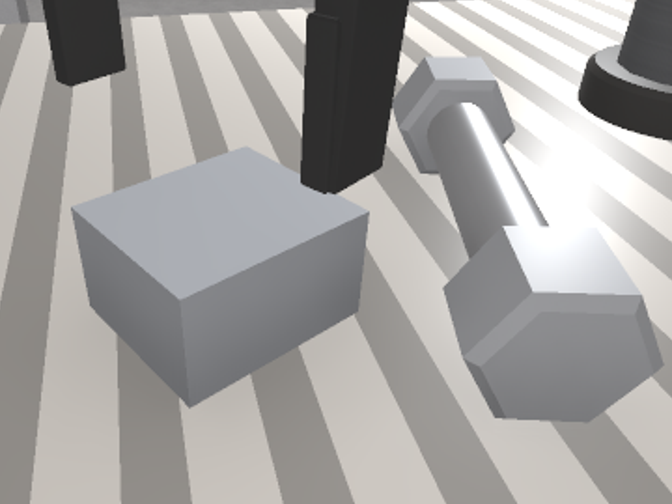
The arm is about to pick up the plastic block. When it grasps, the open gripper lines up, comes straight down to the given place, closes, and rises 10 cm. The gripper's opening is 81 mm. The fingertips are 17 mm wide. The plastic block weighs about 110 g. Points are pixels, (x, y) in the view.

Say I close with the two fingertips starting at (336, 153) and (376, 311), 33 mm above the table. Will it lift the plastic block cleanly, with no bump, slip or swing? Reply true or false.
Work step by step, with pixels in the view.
Way in: clear.
The fingers overlap it by 2 mm from their tips.
They meet a corner or a slope.
That's too steep for friction to hold.
Answer: false
